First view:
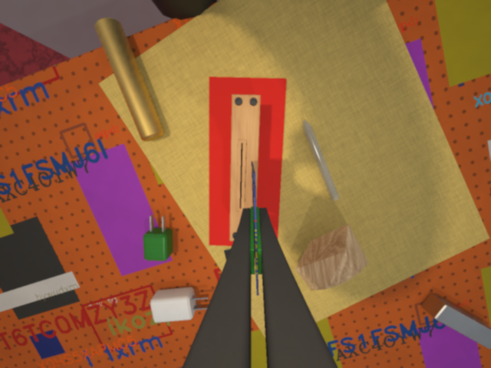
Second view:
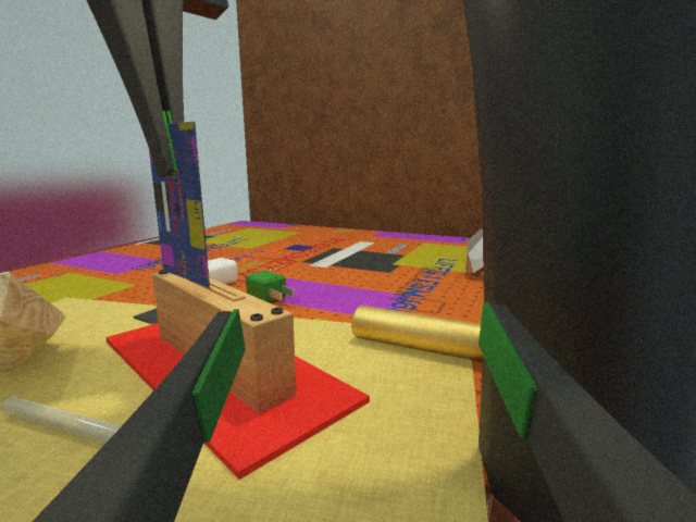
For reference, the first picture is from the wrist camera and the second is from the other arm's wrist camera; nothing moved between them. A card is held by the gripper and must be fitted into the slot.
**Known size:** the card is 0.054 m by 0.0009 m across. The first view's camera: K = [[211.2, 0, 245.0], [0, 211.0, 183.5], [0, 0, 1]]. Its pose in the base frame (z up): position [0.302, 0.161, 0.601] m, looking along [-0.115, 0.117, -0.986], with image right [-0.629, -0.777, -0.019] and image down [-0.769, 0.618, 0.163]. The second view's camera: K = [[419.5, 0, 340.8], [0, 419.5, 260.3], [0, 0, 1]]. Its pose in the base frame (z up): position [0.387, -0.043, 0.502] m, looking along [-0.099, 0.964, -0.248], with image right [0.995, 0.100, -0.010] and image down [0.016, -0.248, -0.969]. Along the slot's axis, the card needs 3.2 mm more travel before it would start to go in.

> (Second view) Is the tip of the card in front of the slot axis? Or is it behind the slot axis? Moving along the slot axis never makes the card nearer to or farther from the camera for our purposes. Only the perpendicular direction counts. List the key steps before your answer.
Tip at [185, 278], slot at [212, 285]
Gap along the axis ≈ 3.2 mm
Pushed straight in, it lands at [185, 283]
Its miss has a component of 4.1 px away from the viewer
Scale that way ≈ 0.49 px/mm
Offset = 4.1 / 0.49 = 8.4 mm
Answer: Behind
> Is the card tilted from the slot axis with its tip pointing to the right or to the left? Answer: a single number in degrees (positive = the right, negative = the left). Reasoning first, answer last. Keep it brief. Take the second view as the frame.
Tip at [185, 278]
50 mm back along its center line: [175, 192]
If it were straight, that would be at [175, 192]
The difference has a component of 0.0 px to the right
At about 1.93 px/mm, that's 0.0 / 1.93 = 0.0 mm
Its tail end leans asin(0.0 / 50) = 0° that way
Answer: 0
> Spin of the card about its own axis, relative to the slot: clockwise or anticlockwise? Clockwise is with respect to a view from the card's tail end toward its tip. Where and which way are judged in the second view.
Anticlockwise
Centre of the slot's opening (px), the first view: [241, 176]
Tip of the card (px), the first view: [252, 194]
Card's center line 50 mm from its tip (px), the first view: [254, 212]
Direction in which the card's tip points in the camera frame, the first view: [0.02, -0.16, 0.99]
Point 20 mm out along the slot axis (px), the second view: [209, 251]
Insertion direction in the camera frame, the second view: [0.01, 0.97, 0.25]
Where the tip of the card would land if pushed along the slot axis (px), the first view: [252, 193]
